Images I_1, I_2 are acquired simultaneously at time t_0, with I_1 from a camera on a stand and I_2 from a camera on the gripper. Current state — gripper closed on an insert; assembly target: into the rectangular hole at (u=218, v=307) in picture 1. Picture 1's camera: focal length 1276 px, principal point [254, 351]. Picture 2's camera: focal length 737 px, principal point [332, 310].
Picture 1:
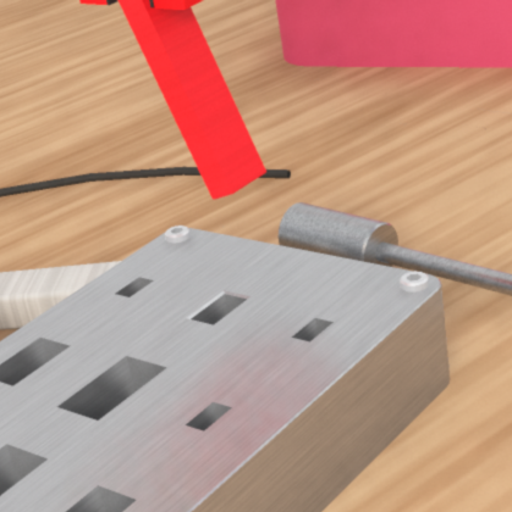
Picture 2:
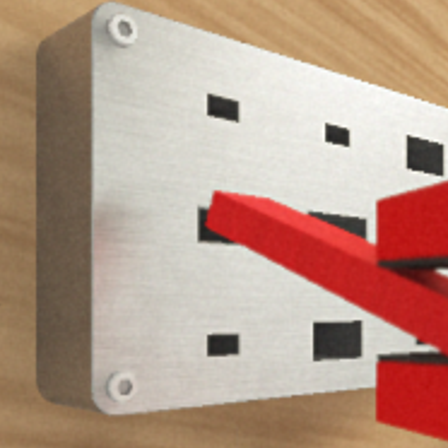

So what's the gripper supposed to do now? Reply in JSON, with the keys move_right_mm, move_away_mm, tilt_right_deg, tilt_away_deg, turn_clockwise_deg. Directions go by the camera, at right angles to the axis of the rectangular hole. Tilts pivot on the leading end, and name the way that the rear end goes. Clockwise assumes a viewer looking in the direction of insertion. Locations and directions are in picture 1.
{"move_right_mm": -9.2, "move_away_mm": -10.2, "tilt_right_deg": 15, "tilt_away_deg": -15, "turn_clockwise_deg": 0}

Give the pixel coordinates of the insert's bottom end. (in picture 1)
[240, 186]

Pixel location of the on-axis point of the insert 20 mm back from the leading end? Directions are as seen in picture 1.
[199, 99]

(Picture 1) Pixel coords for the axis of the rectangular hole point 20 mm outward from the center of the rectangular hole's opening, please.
[202, 223]

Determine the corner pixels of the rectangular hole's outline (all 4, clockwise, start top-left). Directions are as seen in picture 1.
[189, 317], [224, 291], [247, 297], [213, 323]

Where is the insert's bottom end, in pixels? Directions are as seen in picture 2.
[236, 211]

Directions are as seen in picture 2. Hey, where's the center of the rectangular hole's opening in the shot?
[223, 226]

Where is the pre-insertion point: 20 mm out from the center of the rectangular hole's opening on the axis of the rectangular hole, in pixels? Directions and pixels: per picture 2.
[286, 218]

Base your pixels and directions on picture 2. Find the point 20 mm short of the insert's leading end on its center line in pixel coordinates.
[308, 245]

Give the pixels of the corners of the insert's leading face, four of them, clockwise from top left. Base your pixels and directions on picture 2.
[212, 189], [267, 197], [259, 231], [204, 225]

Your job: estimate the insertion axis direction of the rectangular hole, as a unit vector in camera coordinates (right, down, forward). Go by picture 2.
[-0.70, 0.00, 0.71]

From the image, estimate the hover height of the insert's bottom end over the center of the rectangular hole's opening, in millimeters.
22.4

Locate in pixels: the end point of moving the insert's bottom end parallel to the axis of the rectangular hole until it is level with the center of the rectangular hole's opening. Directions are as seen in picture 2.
[166, 221]

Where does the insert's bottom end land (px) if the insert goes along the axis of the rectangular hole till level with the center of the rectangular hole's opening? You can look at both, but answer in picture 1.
[256, 278]
